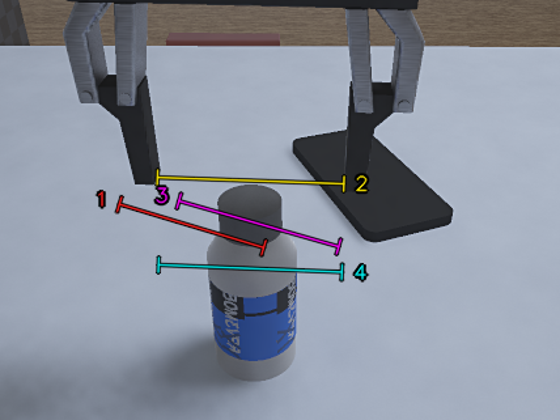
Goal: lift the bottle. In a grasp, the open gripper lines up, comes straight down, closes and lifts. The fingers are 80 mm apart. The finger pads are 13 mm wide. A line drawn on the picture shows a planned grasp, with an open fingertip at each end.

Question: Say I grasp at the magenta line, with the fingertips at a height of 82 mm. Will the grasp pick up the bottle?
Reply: Yes.
